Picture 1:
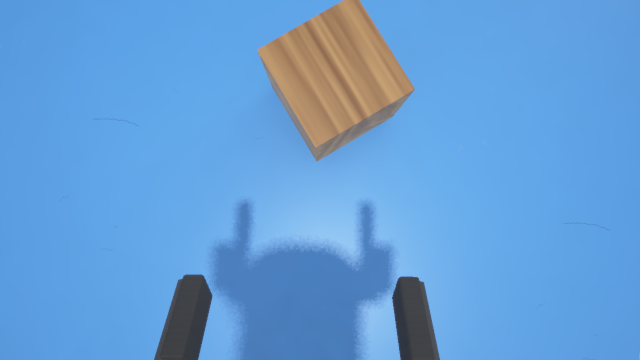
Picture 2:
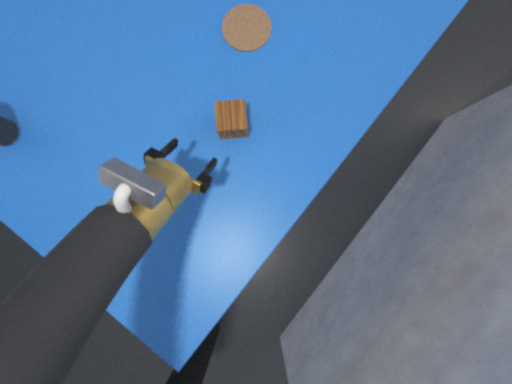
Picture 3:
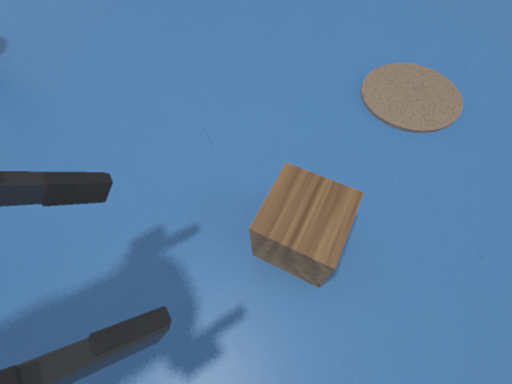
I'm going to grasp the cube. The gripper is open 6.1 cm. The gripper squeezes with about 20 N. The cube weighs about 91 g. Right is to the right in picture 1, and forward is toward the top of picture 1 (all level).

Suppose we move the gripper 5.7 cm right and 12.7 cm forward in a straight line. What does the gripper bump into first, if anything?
Nothing
